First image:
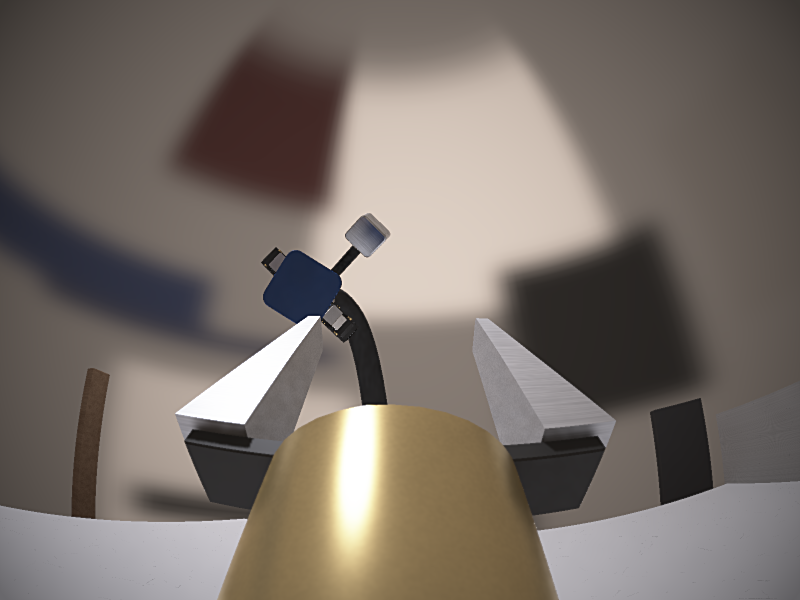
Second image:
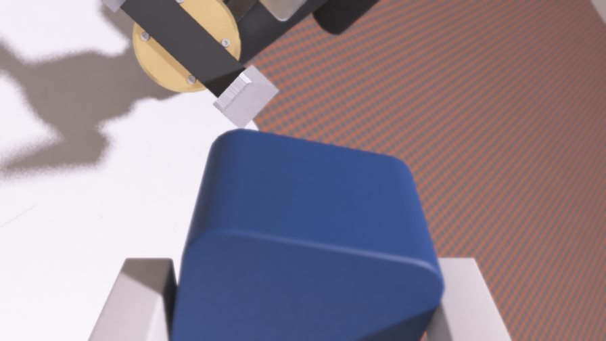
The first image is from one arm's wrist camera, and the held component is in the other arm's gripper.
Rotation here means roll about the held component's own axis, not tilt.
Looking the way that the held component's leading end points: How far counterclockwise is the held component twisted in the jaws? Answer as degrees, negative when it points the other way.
-12
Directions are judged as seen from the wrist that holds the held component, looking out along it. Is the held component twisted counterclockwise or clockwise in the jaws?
clockwise
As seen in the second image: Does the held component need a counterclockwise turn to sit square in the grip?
yes
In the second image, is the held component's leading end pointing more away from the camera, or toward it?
away
